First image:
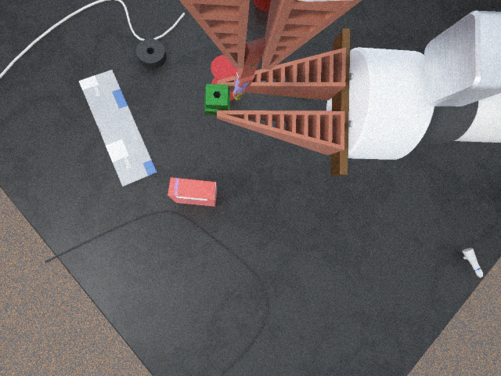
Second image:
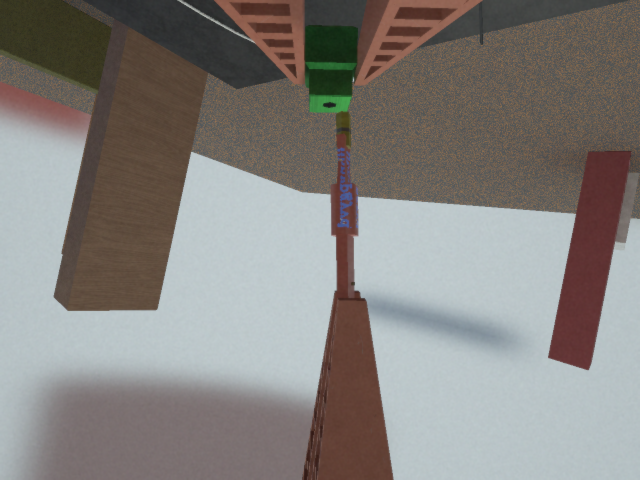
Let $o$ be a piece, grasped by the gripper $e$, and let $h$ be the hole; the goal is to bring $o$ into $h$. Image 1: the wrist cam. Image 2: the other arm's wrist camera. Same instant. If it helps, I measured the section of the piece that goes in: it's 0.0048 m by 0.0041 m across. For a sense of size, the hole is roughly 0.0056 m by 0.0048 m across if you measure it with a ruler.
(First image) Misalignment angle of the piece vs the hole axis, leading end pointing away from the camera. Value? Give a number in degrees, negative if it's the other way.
1
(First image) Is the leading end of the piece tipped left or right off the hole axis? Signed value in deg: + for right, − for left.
-4
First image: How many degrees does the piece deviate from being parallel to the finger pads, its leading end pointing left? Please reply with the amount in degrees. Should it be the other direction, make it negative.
6
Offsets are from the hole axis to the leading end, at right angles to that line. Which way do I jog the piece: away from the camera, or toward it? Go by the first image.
away
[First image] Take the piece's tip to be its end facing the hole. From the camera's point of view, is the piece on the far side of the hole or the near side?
The near side
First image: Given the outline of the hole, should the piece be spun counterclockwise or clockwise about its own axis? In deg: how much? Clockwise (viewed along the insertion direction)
Hard to tell from this view: probably between 49 degrees clockwise and 15 degrees clockwise. I'd look again from closer, or from another side.
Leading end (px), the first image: (237, 97)
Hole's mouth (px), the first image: (217, 94)
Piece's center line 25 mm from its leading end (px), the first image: (242, 83)
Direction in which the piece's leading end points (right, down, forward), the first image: [-0.16, -0.01, 0.99]
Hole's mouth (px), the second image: (329, 105)
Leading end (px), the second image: (343, 114)
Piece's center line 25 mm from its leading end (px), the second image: (344, 190)
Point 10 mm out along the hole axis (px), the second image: (329, 132)
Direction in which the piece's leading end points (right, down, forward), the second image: [-0.01, -1.00, 0.08]
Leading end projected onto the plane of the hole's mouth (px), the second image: (343, 88)
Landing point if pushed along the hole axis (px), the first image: (236, 100)
